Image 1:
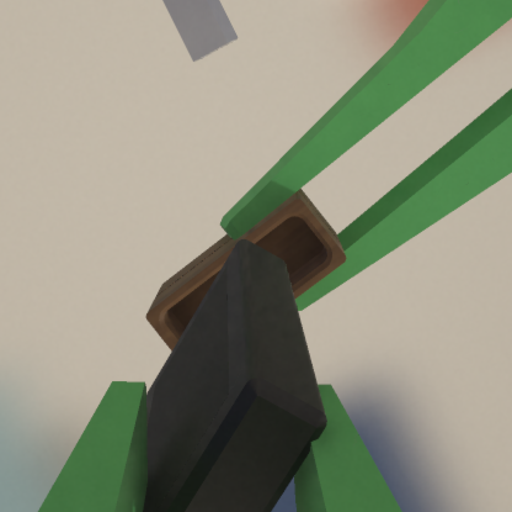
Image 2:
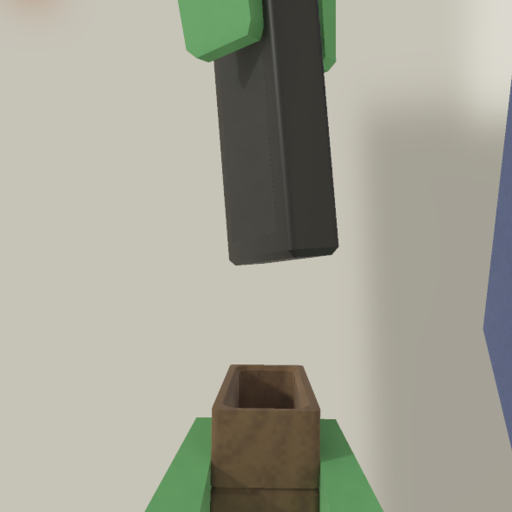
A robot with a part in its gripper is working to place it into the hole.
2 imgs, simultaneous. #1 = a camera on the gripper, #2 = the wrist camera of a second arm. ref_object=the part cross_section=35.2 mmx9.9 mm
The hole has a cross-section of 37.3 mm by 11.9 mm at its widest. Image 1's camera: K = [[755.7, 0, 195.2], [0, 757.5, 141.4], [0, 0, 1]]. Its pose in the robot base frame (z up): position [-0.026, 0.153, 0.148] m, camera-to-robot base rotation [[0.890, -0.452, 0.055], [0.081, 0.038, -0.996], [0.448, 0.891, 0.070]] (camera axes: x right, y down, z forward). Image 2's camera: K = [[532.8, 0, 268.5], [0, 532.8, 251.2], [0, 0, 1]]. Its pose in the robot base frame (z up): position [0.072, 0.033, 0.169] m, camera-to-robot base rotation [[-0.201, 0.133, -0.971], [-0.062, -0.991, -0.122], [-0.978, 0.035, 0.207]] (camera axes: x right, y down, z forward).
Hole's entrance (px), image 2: [266, 382]
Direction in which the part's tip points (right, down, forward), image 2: [0.08, 1.00, -0.04]
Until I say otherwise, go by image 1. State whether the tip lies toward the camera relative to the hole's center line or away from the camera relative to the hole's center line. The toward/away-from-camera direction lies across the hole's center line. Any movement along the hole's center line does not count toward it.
Away
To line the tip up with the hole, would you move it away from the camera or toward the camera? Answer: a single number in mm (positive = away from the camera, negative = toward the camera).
-1.8
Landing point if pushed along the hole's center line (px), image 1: [223, 292]
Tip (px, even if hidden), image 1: [215, 329]
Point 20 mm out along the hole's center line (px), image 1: [240, 318]
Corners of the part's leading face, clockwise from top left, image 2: [235, 265], [294, 257], [332, 255], [264, 263]
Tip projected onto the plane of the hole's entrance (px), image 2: [276, 378]
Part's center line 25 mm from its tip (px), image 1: [213, 396]
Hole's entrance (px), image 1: [244, 287]
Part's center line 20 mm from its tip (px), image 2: [269, 161]
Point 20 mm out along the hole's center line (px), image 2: [267, 277]
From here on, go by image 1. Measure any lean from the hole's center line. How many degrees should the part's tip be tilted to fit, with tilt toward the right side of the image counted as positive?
4°
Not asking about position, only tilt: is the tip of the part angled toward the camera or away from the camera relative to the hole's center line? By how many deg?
3° toward
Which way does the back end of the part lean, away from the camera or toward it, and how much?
Away from the camera, 3 degrees.
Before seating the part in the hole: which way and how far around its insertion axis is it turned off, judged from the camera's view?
counterclockwise 21°
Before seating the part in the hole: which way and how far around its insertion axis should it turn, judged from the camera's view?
clockwise 21°
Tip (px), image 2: [277, 261]
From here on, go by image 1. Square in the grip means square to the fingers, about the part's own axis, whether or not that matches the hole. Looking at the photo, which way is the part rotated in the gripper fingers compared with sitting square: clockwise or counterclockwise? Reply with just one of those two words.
clockwise
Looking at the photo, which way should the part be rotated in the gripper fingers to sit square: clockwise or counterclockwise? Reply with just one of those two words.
counterclockwise
